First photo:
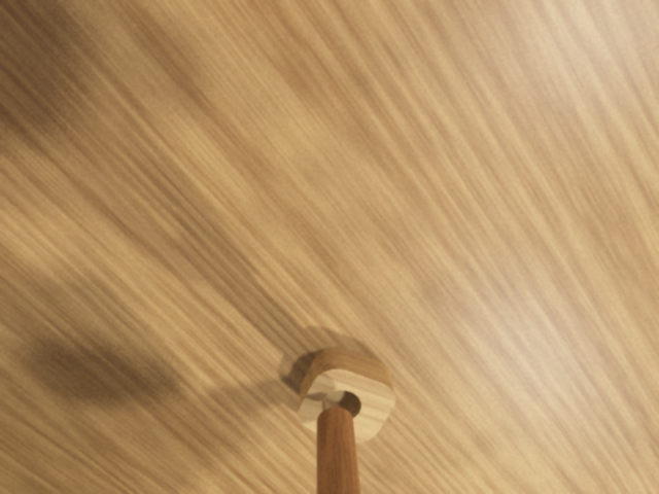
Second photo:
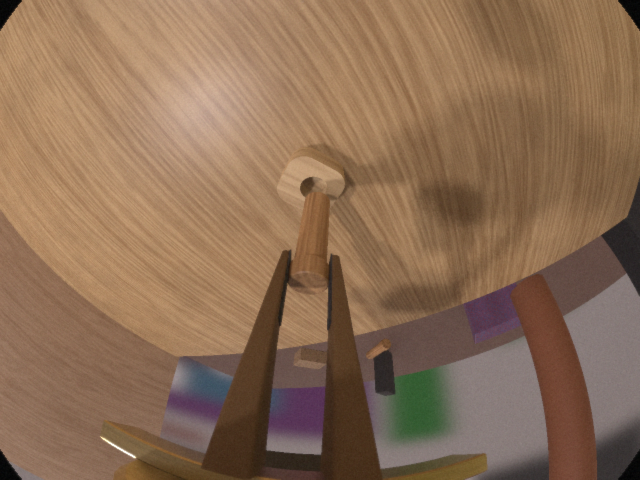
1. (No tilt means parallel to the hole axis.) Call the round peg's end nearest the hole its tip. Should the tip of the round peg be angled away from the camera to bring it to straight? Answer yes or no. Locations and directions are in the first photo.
no

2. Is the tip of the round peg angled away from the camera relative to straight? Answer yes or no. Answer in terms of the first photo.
yes

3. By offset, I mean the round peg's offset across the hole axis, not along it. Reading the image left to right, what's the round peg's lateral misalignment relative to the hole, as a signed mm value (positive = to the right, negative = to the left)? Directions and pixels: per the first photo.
-2.5 mm

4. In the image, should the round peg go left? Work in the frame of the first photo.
No

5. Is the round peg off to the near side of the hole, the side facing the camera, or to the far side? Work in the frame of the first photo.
near

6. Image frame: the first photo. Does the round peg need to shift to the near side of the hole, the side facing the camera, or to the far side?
far

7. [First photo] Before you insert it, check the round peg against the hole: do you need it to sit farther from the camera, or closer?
Farther
